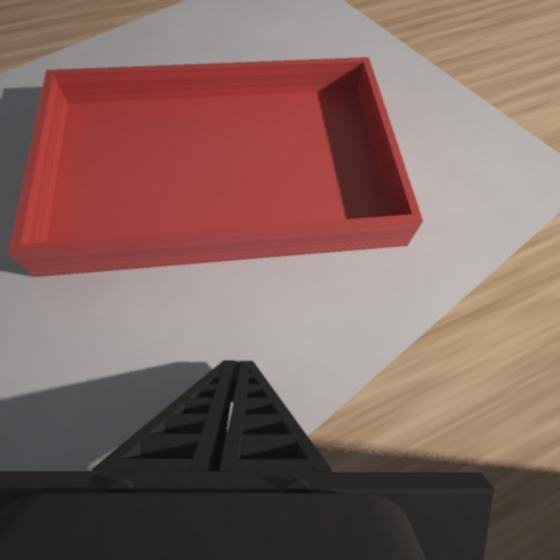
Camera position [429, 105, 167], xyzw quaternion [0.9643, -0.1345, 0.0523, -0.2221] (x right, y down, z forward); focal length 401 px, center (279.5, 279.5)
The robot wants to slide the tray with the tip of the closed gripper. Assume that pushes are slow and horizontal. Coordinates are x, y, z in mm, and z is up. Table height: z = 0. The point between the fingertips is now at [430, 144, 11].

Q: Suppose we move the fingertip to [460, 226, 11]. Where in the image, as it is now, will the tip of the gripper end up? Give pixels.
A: [257, 192]

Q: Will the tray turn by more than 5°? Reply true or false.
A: true
